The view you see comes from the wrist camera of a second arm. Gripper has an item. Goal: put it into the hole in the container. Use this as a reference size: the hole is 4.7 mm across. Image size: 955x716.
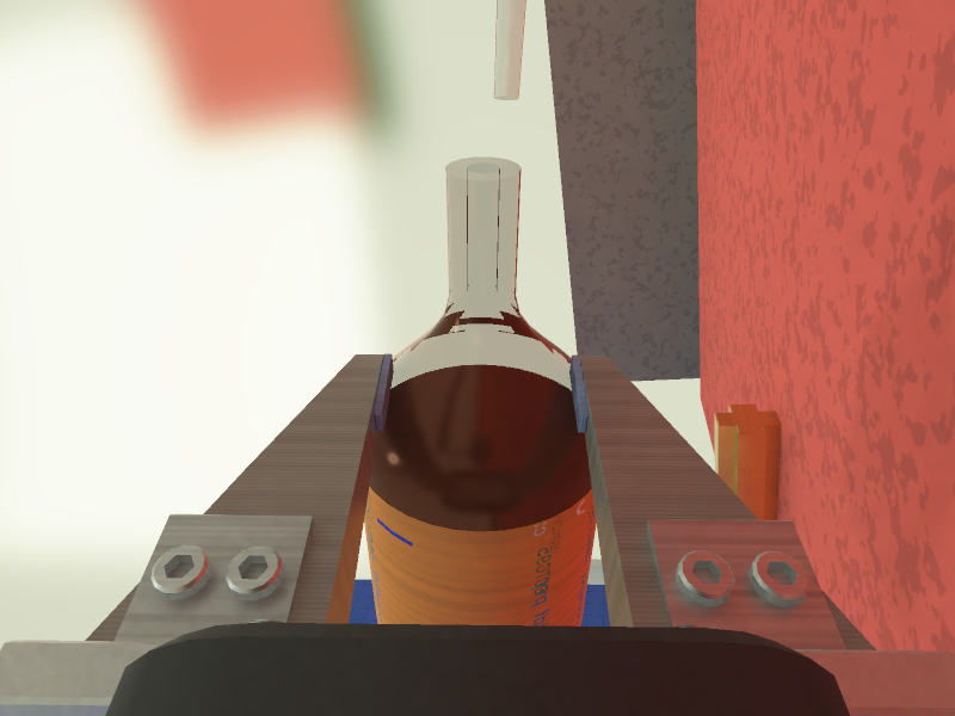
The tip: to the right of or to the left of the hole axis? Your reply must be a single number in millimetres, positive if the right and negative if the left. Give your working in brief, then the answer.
Tip at (506, 98), hole at (483, 168)
Gap along the axis ≈ 9.9 mm
Pushed straight in, it lands at (504, 174)
Its miss has a component of 21.0 px to the right
Scale that way ≈ 7.23 px/mm
Offset = 21.0 / 7.23 = 2.9 mm
Final answer: 2.9

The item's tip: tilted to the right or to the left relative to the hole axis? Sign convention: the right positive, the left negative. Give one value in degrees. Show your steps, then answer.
Tip at (506, 98)
10 mm back along its center line: (510, 13)
If it were straight, that would be at (508, 10)
The difference has a component of 2.8 px to the right
At about 8.17 px/mm, that's 2.8 / 8.17 = 0.3 mm
Its rear end leans asin(0.3 / 10) = 2° that way, so its tip points to the left
Final answer: -2

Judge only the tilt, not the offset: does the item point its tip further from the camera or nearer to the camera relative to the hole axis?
Nearer

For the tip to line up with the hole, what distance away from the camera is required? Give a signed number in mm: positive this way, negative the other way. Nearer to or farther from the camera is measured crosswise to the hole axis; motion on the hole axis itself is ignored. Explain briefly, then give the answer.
Tip at (506, 98), hole at (483, 168)
Gap along the axis ≈ 9.9 mm
Pushed straight in, it lands at (504, 174)
Its miss has a component of 6.2 px nearer to the camera
Scale that way ≈ 2.32 px/mm
Offset = 6.2 / 2.32 = 2.7 mm
Final answer: 2.7
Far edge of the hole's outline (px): (483, 163)
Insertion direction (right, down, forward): [0.00, 0.83, 0.56]
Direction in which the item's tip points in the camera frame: [-0.05, 0.97, 0.22]
